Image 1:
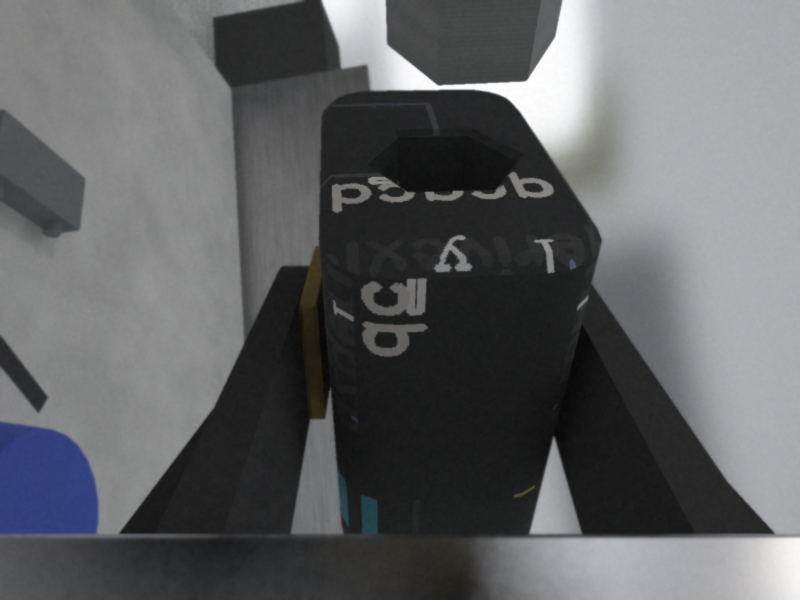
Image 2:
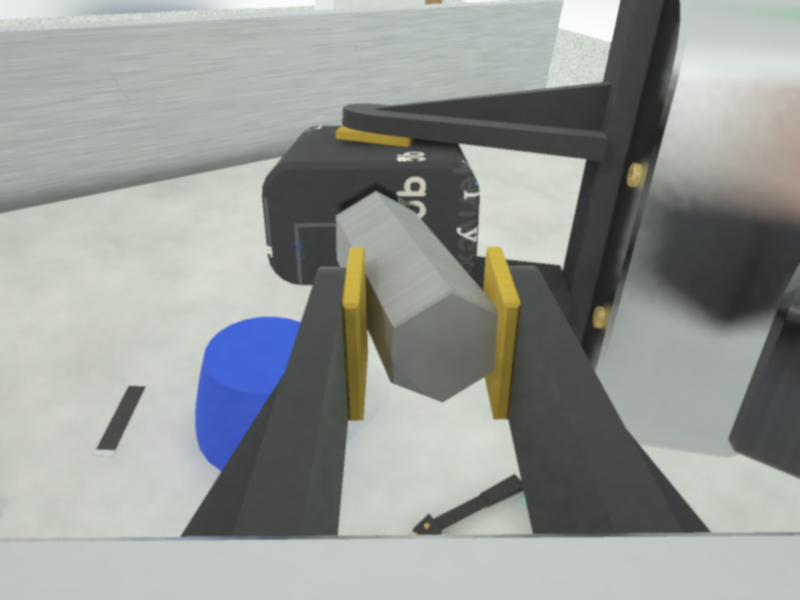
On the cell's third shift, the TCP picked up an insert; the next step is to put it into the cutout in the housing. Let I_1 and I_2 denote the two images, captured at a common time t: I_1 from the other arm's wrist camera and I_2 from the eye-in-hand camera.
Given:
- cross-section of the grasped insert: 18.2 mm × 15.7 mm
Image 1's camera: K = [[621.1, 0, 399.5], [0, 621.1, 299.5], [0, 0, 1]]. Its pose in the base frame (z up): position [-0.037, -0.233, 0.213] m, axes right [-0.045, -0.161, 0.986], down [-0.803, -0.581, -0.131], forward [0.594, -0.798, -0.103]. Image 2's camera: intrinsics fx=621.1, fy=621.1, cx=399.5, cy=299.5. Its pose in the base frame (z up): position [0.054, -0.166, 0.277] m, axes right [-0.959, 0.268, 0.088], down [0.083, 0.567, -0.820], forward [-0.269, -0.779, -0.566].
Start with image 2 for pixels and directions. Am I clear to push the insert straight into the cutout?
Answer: Not yet. Tilt the insert's rear end 14° left, pivoting on its tip. Shift the insert 2 mm away from the camera. Then guide it straight in.
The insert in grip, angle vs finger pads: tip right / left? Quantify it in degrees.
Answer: 14° left
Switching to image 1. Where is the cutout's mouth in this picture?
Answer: (442, 156)
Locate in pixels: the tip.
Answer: (471, 43)
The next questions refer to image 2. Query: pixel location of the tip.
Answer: (375, 234)
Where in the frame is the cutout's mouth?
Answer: (376, 226)
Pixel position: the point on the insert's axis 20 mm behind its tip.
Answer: (400, 274)
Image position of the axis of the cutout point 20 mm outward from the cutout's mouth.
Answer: (373, 258)
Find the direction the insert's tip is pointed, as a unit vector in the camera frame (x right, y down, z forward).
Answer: [-0.25, -0.44, 0.86]
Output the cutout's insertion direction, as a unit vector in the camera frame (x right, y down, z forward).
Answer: [-0.01, -0.41, 0.91]
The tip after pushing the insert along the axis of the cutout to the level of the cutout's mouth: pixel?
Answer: (376, 216)
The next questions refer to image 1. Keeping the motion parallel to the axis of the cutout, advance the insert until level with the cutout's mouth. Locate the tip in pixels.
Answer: (462, 156)
